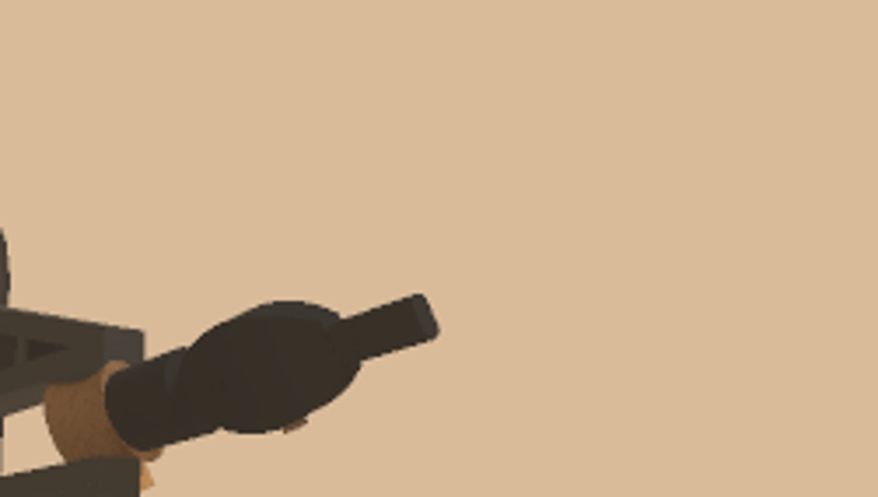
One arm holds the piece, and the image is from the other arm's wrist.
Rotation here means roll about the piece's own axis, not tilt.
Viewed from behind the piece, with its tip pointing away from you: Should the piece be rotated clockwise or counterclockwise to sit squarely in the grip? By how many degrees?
Counterclockwise, 29°
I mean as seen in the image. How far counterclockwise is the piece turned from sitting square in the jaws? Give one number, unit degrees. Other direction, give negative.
29
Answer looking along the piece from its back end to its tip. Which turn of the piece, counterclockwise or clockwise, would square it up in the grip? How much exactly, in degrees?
Counterclockwise, 29°
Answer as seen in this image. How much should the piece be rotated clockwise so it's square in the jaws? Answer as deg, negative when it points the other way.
29
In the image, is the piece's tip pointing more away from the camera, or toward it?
Toward
